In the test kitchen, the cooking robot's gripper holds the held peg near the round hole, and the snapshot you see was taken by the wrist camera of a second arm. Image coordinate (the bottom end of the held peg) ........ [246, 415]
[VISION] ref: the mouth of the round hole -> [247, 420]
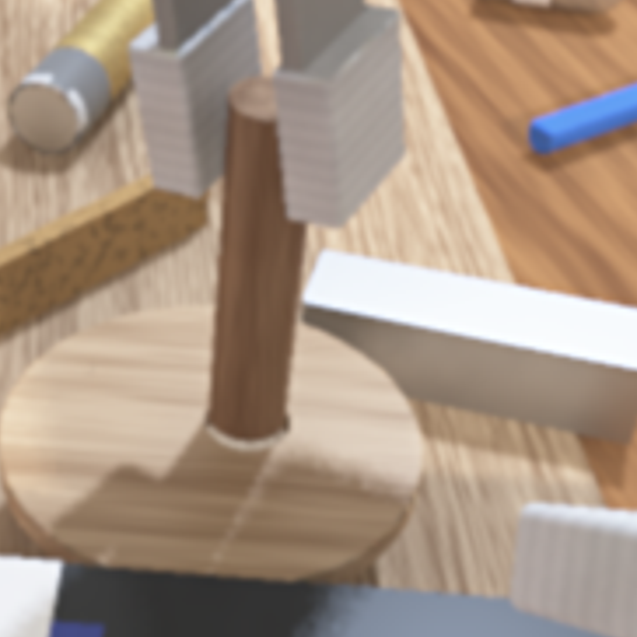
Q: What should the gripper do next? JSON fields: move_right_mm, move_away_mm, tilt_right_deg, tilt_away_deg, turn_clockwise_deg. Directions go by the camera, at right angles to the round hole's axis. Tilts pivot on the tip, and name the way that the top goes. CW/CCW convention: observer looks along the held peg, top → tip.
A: {"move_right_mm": 0.3, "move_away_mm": 0.5, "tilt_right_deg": 0, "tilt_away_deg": 0, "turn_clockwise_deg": 0}
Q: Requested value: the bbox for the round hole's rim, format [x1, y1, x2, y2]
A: [204, 392, 290, 449]
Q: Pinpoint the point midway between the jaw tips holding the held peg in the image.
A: [277, 171]
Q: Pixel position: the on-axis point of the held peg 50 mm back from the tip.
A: [268, 176]
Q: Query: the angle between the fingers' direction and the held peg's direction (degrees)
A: 10.2°
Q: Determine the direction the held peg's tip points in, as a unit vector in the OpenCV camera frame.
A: [-0.02, 0.72, 0.69]
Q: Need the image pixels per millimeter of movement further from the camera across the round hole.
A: 3.6
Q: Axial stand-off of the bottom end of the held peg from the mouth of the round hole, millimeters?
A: 1.6 mm
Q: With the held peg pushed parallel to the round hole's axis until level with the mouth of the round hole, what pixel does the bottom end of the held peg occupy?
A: [246, 422]
